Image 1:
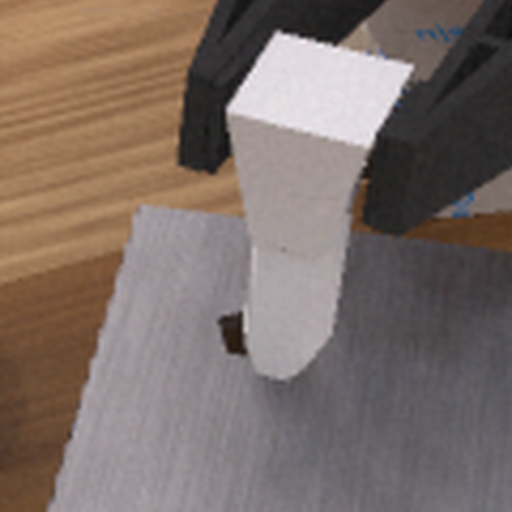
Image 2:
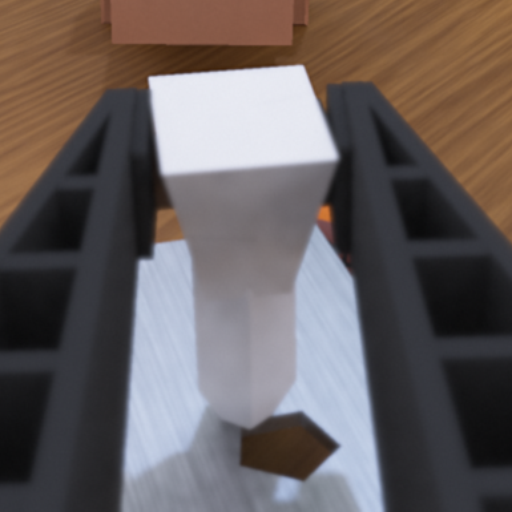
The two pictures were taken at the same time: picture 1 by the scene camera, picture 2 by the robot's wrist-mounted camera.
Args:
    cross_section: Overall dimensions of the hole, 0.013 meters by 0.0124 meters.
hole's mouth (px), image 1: [262, 333]
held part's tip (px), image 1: [277, 365]
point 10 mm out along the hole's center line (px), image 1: [268, 272]
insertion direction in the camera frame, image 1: [-0.03, 0.81, 0.59]
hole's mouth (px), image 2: [285, 444]
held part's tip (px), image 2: [246, 410]
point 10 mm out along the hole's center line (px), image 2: [288, 379]
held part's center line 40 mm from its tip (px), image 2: [238, 133]
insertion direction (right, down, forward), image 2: [-0.02, 0.88, 0.47]
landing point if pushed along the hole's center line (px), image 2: [246, 412]
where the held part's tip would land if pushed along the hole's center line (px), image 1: [277, 367]
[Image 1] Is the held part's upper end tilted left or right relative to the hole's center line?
right
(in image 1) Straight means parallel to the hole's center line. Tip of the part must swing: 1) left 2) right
2
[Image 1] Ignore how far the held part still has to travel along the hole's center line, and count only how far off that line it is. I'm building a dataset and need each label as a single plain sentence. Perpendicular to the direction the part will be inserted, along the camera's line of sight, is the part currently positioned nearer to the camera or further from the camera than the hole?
It is positioned nearer to the camera.
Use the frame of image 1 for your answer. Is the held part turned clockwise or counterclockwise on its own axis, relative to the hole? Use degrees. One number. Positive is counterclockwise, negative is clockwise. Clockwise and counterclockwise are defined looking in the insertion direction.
-10
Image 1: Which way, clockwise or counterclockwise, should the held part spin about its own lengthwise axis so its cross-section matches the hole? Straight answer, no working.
counterclockwise
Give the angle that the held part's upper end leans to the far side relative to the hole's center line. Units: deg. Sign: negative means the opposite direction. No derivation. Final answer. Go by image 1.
1
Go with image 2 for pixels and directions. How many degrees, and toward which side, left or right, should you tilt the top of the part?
2 degrees, right
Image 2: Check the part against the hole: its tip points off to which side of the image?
Right
